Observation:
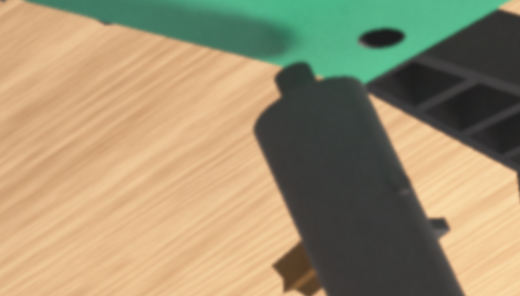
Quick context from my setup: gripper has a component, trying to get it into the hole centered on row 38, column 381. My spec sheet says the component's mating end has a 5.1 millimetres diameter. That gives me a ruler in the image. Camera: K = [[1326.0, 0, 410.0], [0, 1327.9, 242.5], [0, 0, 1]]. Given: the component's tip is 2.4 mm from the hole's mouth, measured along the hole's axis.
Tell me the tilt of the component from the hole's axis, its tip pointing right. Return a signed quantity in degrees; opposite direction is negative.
-18
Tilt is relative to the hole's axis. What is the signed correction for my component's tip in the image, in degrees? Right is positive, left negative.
18°
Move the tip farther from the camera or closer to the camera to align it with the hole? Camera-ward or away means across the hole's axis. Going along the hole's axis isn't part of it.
Closer
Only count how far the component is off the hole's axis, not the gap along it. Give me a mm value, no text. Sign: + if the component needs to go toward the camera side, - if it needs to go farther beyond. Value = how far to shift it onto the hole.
2
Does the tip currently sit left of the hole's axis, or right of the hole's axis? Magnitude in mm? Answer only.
12 mm left
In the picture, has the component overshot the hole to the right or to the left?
It has overshot to the left.
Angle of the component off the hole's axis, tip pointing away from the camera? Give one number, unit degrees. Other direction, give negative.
2
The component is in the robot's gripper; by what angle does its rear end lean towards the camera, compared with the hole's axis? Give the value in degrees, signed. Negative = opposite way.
2
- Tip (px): (291, 72)
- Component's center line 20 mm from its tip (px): (353, 206)
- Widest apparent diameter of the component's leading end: 40 px
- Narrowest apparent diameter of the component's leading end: 18 px
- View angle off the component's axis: 64°
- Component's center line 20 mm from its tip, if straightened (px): (304, 221)
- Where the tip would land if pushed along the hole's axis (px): (290, 55)
